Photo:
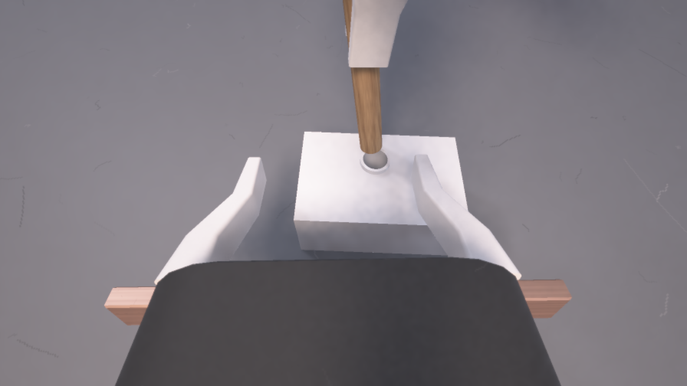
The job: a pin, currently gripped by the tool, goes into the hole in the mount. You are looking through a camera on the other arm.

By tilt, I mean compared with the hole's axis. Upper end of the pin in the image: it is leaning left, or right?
left

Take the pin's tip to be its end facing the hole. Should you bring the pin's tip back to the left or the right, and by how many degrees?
The left, 8°

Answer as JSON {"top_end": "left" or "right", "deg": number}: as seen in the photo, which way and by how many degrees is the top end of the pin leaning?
{"top_end": "left", "deg": 8}

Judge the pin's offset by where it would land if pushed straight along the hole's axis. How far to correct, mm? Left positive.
-2.9 mm

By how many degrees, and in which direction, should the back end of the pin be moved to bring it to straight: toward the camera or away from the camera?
2°, toward the camera

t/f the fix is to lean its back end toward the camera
true

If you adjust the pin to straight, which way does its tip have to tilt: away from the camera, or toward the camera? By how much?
Away from the camera, 2 degrees

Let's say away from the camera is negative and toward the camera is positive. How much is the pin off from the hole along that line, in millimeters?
-6.8 mm

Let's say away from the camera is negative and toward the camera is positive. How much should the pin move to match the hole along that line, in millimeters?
+6.8 mm
